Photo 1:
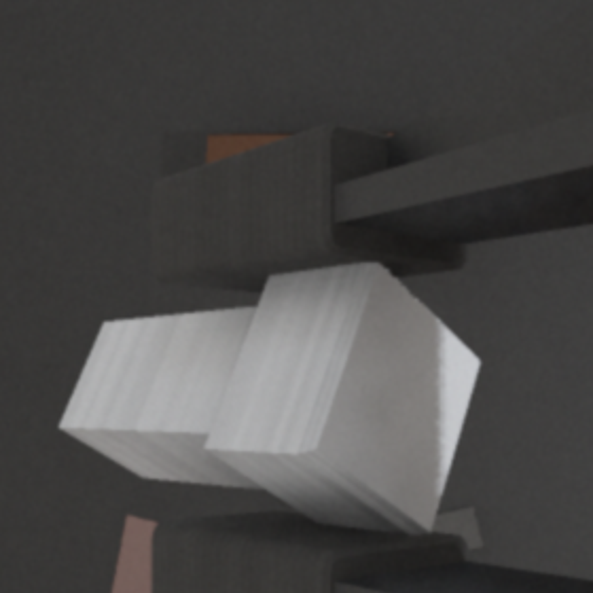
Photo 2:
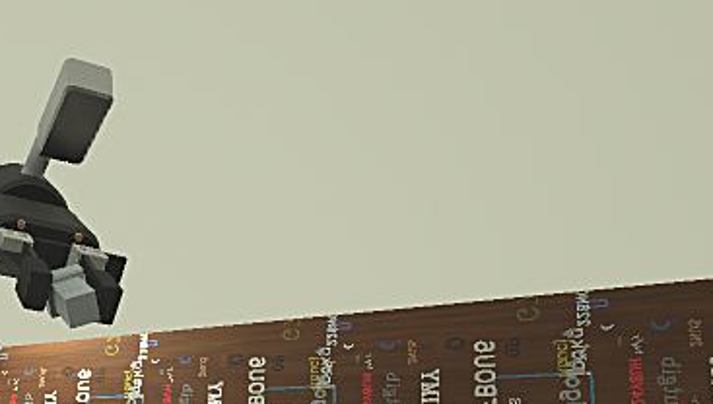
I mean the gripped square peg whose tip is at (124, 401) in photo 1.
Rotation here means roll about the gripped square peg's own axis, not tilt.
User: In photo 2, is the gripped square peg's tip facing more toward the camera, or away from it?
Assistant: Toward

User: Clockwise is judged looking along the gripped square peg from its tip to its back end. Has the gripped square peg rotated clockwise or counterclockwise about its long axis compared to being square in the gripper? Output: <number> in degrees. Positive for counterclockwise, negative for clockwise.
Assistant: 27

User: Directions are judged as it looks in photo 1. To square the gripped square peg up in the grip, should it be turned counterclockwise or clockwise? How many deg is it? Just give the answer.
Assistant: 27 degrees counterclockwise

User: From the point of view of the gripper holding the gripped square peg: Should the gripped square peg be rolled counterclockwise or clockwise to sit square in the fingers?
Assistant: Counterclockwise

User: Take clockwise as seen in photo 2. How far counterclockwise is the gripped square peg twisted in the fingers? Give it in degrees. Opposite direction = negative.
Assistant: 27
